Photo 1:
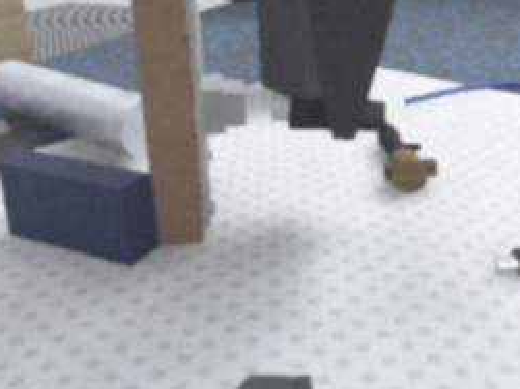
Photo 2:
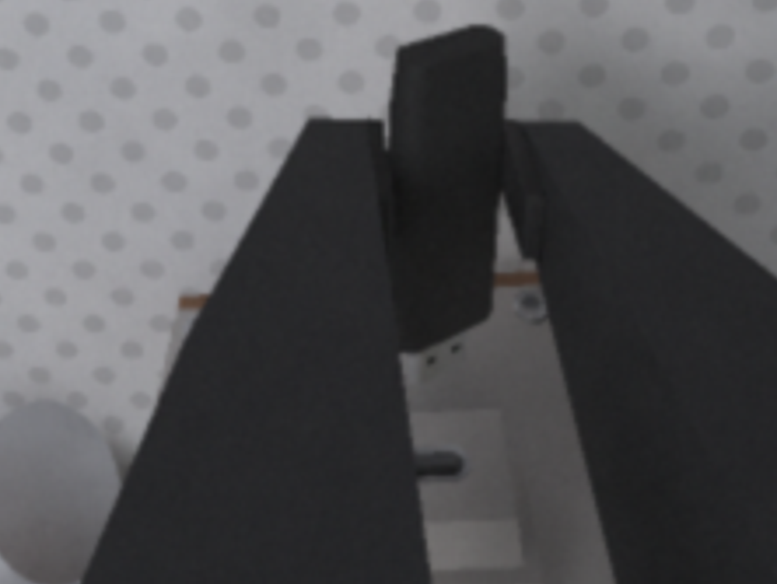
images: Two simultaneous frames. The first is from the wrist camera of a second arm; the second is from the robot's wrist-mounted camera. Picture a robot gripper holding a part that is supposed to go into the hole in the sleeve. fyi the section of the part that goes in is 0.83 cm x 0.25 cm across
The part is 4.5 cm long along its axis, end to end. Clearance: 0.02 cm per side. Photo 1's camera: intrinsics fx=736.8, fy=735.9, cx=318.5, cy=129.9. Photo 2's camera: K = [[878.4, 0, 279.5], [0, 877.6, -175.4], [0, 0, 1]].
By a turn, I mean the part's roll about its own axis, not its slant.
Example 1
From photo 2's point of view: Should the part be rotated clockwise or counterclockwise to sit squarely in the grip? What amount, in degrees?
29.2° clockwise
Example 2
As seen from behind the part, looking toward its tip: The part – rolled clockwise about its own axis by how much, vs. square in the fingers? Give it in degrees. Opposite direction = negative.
-29.2
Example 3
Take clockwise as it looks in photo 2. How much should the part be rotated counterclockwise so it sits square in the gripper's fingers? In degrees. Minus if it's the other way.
-29.2
